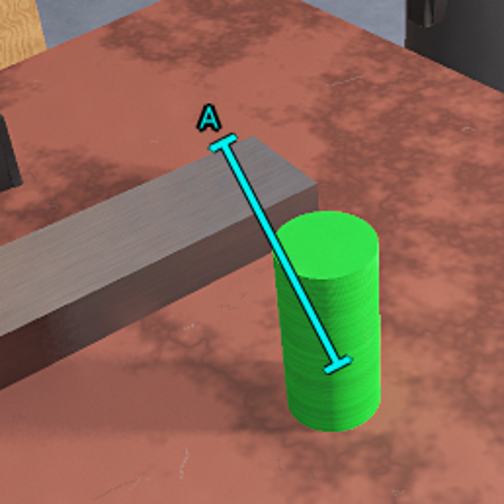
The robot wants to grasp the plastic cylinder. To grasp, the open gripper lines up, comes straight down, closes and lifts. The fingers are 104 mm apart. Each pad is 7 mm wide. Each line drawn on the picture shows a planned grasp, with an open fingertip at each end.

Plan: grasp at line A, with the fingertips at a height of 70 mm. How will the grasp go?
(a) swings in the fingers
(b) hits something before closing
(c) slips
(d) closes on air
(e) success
d
